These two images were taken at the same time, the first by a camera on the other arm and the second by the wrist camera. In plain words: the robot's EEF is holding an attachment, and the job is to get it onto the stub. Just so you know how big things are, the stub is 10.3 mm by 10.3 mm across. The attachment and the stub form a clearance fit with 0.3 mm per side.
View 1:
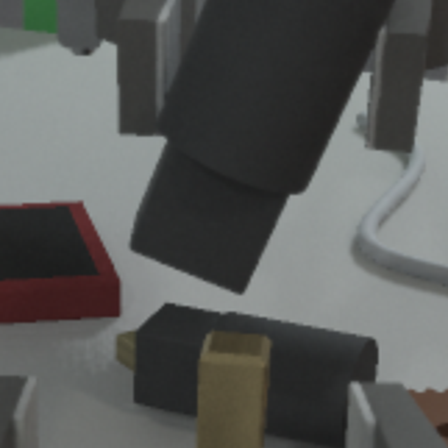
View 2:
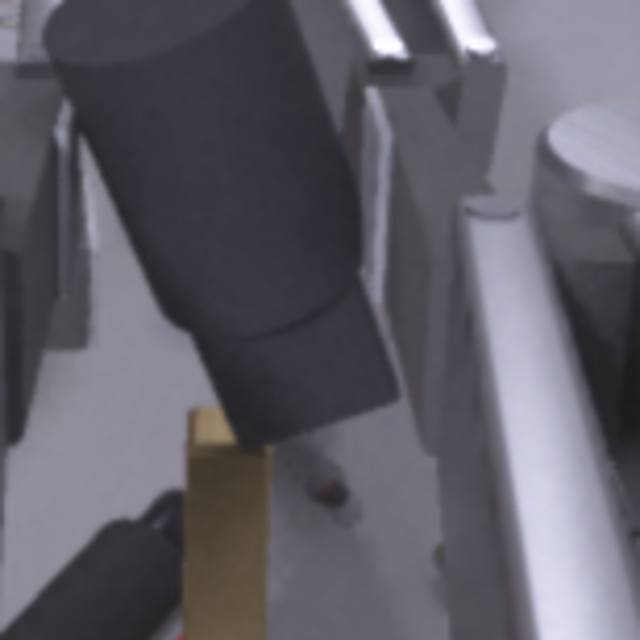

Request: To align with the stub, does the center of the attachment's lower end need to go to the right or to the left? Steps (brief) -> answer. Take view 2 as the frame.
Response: Leading end at (309, 380), stub at (229, 425)
Gap along the axis ≈ 11.0 mm
Pushed straight on, it lands at (305, 462)
Its miss has a component of 78.1 px to the right
Scale that way ≈ 8.46 px/mm
Offset = 78.1 / 8.46 = 9.2 mm
Final answer: left
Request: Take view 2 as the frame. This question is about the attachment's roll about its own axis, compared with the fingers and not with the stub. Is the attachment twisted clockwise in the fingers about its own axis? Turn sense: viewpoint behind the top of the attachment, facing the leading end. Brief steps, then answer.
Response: Across its leading end, its midline runs from (231, 407) to (389, 353)
Square in the fingers, that would run from (230, 402) to (390, 358)
So it's rolled about 6° anticlockwise
Final answer: no
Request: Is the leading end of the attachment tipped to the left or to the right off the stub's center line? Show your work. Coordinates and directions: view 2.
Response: Leading end at (309, 380)
30 mm back along its center line: (223, 162)
If it were straight, that would be at (321, 138)
The difference has a component of 97.0 px to the left
At about 9.41 px/mm, that's 97.0 / 9.41 = 10.3 mm
Its top leans asin(10.3 / 30) = 20° that way, so its leading end points to the right
Final answer: right
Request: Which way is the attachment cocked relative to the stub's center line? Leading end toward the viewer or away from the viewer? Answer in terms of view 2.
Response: away
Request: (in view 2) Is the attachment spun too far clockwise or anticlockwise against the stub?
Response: anticlockwise
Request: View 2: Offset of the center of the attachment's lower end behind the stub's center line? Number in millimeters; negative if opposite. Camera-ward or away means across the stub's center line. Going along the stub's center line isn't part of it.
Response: -7.3
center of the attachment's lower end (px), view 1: (187, 254)
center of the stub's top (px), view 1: (236, 343)
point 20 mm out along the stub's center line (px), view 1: (243, 220)
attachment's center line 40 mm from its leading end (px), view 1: (295, 9)
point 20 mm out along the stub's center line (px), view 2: (233, 277)
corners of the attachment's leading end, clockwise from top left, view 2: (223, 361), (374, 309), (404, 401), (239, 457)
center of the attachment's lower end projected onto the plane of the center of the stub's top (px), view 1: (185, 319)
